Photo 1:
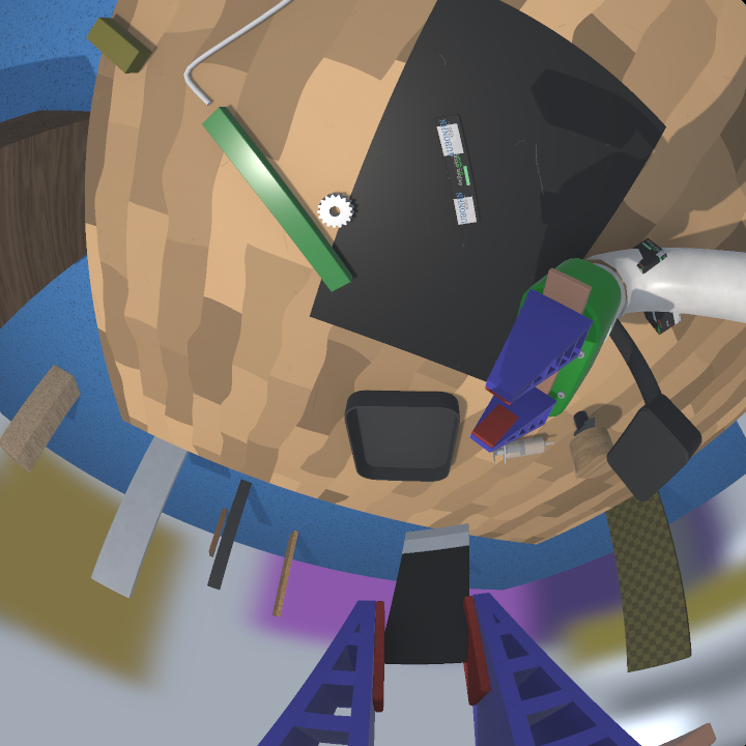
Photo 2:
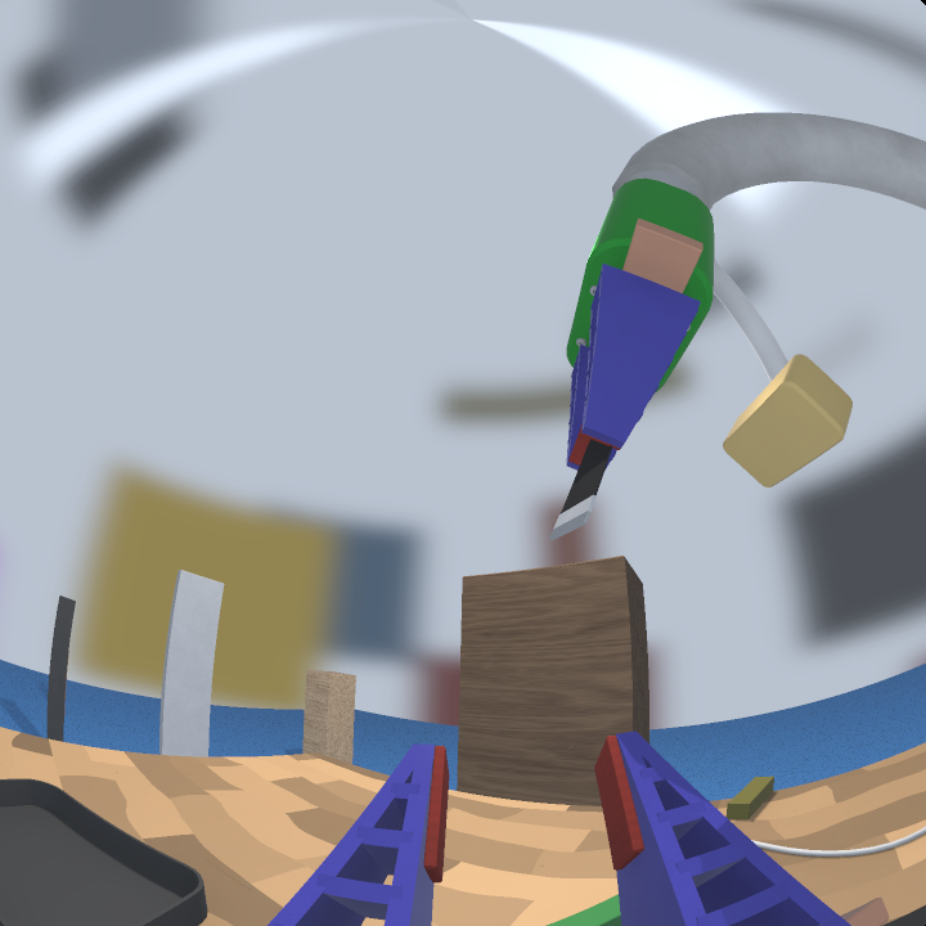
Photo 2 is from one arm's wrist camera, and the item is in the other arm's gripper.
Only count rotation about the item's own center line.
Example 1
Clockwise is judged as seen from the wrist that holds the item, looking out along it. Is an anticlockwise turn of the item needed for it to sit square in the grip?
No
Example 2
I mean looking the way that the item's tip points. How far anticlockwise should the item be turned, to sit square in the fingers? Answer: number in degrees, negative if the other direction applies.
-17
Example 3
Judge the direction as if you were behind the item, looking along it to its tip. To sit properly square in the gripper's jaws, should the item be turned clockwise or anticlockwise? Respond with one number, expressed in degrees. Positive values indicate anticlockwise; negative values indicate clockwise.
-17
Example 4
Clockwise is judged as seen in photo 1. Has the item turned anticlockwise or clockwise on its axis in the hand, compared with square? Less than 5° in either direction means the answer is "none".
Anticlockwise
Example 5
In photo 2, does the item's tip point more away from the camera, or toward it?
Toward
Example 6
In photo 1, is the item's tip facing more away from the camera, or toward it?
Away
